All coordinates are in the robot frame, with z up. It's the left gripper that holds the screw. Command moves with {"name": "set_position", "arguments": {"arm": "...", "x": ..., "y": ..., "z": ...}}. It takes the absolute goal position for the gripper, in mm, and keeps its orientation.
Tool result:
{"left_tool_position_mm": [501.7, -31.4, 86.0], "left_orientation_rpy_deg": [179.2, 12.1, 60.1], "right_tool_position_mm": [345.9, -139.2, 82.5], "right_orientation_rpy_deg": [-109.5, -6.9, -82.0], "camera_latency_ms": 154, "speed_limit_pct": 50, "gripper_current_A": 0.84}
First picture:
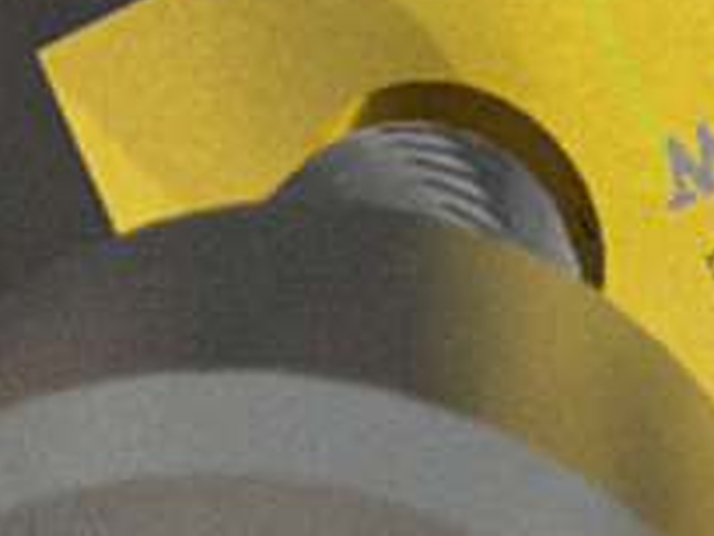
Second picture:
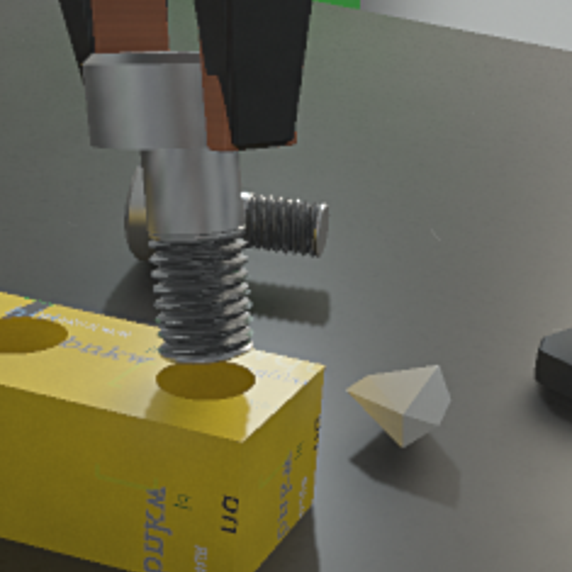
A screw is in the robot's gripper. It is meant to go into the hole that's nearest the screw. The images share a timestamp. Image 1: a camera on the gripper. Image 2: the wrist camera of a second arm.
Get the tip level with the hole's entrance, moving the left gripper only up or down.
{"name": "set_position", "arguments": {"arm": "left", "x": 501.7, "y": -31.4, "z": 79.8}}

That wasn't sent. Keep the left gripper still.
{"name": "set_position", "arguments": {"arm": "left", "x": 501.7, "y": -31.4, "z": 86.0}}
